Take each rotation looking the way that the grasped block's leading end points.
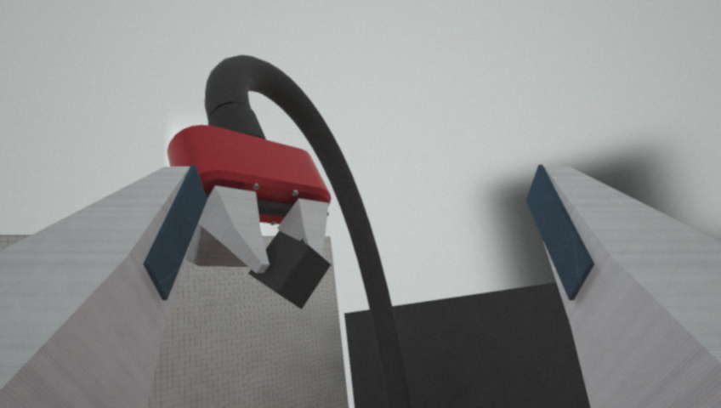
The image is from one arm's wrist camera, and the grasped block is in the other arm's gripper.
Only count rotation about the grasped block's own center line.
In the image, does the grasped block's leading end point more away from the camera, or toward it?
Toward
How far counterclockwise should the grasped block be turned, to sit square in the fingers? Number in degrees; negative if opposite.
-28
